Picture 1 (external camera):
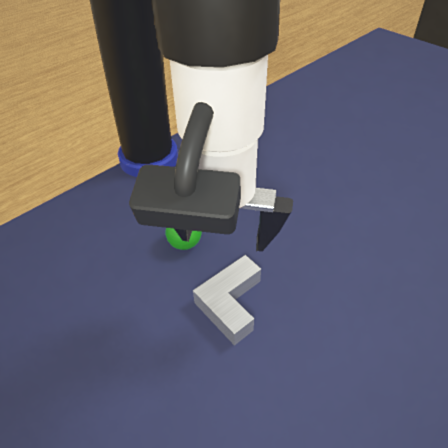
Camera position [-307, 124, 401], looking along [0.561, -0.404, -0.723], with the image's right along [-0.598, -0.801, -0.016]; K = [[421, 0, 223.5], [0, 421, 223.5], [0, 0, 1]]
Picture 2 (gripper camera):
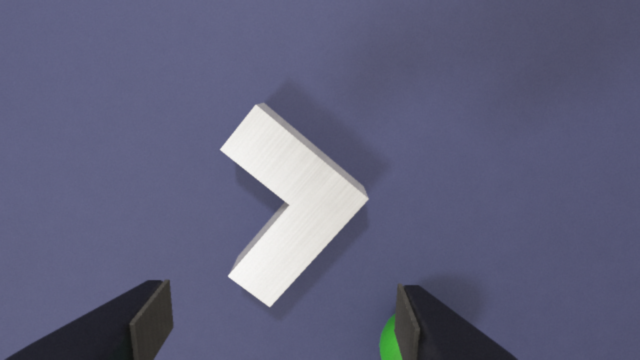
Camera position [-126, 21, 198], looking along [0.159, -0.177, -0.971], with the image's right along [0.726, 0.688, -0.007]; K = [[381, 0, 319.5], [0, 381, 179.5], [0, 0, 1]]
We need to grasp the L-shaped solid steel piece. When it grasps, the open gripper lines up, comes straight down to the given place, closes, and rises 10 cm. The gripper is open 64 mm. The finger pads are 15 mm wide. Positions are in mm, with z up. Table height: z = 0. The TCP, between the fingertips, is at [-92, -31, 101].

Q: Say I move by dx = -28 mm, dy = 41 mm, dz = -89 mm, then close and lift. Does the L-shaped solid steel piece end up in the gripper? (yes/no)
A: no

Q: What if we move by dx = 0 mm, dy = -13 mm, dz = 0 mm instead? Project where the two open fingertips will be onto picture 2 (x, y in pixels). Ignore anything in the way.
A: [144, 332] and [363, 336]
